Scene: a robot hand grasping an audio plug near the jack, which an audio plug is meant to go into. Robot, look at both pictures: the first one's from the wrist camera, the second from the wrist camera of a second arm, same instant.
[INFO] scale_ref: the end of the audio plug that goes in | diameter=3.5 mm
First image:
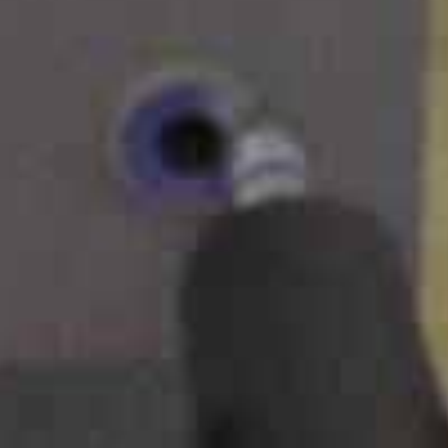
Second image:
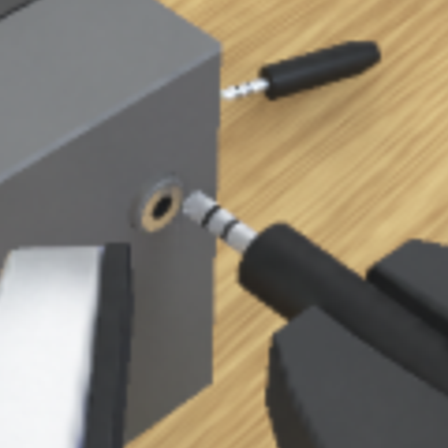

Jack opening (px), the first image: [190, 144]
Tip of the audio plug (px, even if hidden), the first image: [265, 156]
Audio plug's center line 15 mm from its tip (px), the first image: [294, 303]
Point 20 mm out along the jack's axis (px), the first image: [213, 346]
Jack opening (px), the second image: [161, 207]
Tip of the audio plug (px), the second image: [190, 200]
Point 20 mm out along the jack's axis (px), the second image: [269, 287]
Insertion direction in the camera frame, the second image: [-0.71, -0.54, 0.46]
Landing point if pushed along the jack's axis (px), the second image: [182, 195]
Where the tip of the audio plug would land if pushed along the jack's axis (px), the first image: [263, 144]

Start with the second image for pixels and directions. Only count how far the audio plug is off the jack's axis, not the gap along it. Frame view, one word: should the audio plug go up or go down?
down

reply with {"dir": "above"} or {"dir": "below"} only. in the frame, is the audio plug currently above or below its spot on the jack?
{"dir": "above"}

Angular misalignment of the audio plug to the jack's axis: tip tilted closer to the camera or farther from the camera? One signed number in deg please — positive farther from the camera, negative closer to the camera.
0

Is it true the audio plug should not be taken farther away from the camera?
Yes

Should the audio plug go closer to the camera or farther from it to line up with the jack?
Closer

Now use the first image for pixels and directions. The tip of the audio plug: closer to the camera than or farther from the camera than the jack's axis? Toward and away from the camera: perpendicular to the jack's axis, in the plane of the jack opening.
Farther
